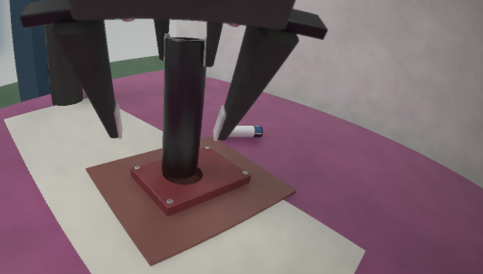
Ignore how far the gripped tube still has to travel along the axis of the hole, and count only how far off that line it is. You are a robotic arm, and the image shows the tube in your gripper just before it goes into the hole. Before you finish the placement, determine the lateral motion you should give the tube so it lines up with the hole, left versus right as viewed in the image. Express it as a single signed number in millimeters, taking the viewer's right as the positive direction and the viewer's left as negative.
+3.9 mm

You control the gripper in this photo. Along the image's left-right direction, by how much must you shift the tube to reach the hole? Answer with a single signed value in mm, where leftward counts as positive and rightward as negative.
-3.9 mm
